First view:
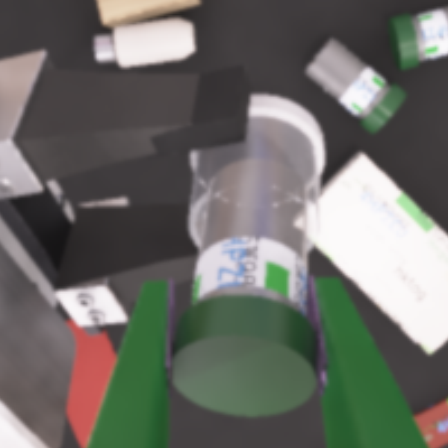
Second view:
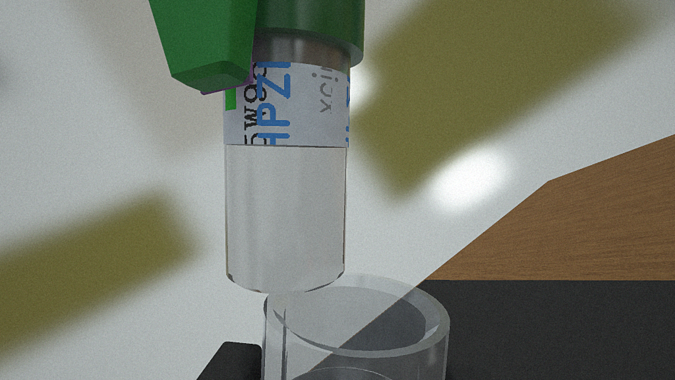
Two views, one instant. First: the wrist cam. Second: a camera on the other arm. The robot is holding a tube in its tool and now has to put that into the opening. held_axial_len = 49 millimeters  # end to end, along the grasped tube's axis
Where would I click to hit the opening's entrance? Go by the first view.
(254, 227)

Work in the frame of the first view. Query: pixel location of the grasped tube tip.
(258, 193)

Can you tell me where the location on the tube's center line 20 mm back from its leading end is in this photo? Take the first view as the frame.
(252, 260)

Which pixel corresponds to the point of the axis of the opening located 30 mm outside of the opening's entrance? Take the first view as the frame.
(250, 328)

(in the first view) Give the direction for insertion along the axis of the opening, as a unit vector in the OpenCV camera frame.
[0.08, -0.77, 0.63]

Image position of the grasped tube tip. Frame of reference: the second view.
(287, 271)

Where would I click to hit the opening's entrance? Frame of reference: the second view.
(355, 303)

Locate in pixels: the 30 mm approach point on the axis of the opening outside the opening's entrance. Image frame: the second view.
(365, 131)

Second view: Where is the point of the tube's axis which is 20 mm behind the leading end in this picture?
(287, 167)

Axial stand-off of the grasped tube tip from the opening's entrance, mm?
3.0 mm

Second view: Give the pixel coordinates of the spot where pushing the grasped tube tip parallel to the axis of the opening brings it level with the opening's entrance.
(286, 286)

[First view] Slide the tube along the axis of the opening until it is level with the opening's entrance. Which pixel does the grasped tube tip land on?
(258, 184)

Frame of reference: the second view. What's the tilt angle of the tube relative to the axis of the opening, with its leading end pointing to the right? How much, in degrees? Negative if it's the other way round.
+1.8

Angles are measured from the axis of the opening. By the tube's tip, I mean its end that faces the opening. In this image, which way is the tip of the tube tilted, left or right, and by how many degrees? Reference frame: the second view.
Right, 1.8 degrees

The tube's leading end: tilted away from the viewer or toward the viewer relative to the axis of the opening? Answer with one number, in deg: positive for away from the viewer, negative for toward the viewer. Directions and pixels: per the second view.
+1.4

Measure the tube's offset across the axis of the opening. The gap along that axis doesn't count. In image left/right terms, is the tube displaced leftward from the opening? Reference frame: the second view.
Yes

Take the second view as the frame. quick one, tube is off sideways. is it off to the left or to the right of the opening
to the left

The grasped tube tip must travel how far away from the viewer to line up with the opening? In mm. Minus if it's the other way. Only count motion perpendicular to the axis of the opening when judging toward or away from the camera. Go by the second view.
-6.3

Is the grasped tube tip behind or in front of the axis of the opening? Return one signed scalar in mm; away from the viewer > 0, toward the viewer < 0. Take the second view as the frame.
+6.3

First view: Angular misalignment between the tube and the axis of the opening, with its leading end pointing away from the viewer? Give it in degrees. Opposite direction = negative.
+1.1

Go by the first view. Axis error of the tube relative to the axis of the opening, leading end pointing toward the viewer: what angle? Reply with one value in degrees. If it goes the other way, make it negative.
-1.1
